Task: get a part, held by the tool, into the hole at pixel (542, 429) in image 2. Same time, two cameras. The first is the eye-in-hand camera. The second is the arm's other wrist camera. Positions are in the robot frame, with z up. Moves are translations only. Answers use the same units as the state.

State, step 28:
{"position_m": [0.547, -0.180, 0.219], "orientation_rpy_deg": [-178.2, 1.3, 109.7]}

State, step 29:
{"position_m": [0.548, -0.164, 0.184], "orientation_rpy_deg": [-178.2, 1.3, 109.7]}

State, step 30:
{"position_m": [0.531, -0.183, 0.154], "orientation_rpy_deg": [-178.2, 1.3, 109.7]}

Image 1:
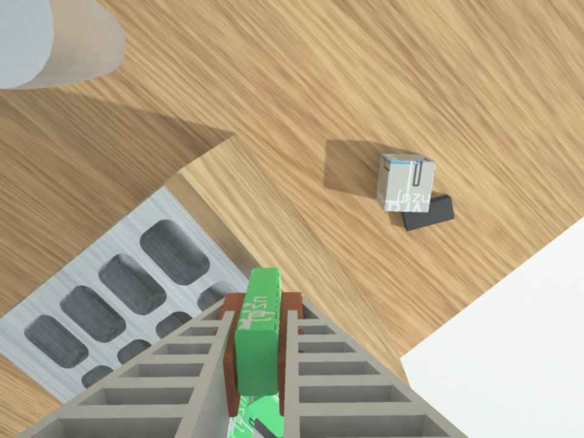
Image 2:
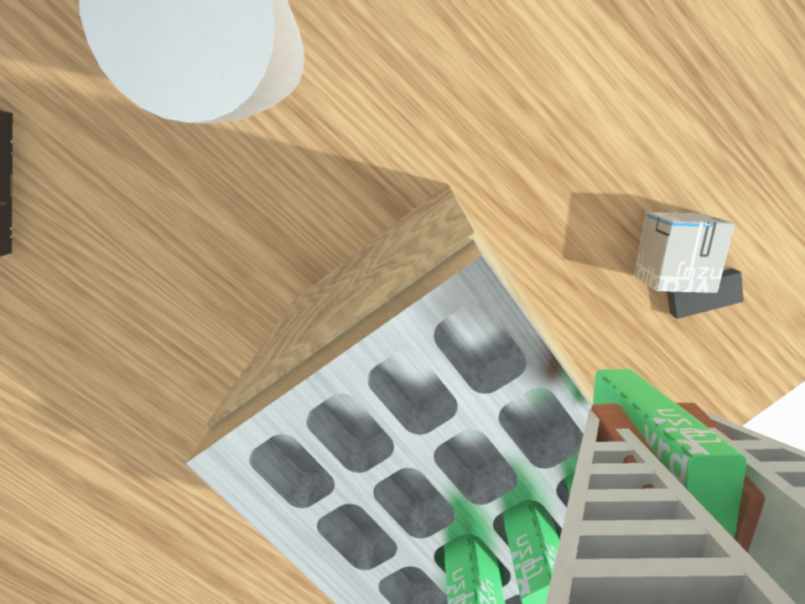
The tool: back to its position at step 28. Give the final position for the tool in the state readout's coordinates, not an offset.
[0.547, -0.180, 0.219]
